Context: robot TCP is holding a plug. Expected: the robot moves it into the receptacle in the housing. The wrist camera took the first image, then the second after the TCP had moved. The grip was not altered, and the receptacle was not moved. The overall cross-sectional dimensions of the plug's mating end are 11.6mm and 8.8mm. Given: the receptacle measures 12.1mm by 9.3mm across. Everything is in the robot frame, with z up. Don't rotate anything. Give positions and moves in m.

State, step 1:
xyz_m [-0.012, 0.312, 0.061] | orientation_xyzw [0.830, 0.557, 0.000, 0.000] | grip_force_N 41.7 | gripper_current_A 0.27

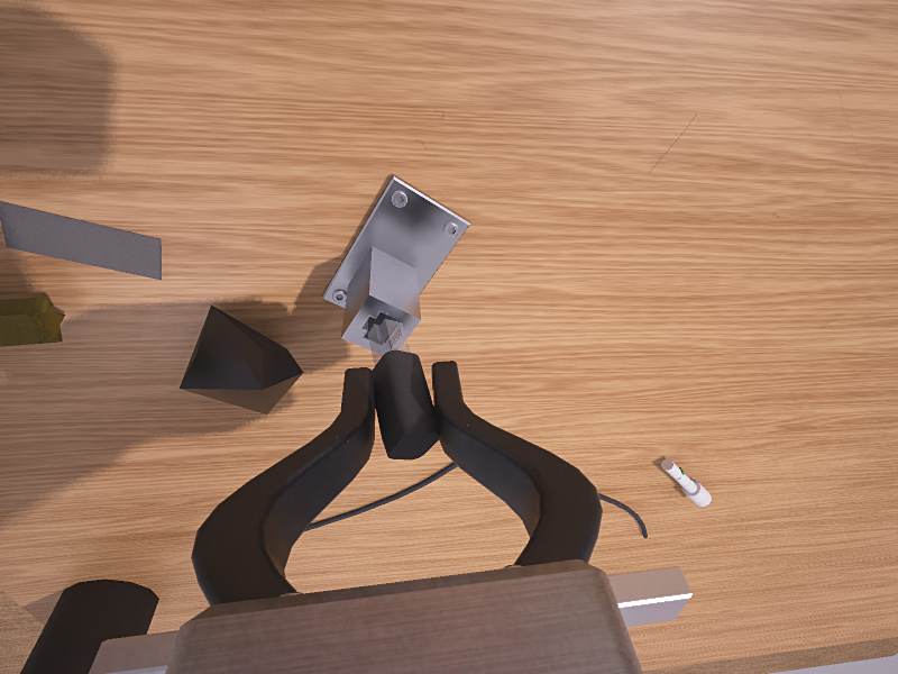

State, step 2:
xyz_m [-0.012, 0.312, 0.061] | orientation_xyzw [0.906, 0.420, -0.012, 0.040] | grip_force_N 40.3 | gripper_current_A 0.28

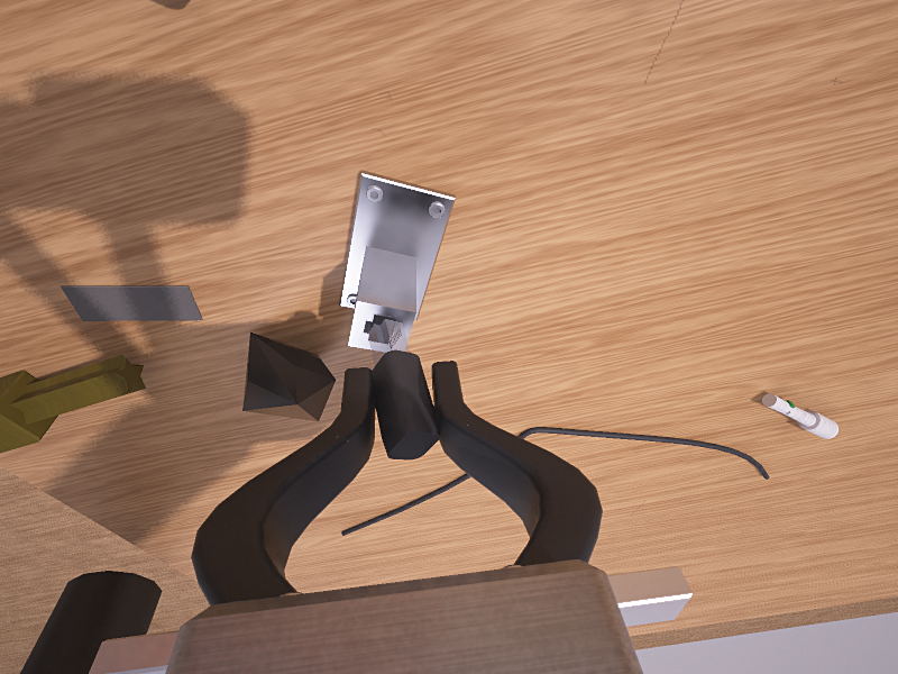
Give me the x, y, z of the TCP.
[-0.012, 0.312, 0.061]
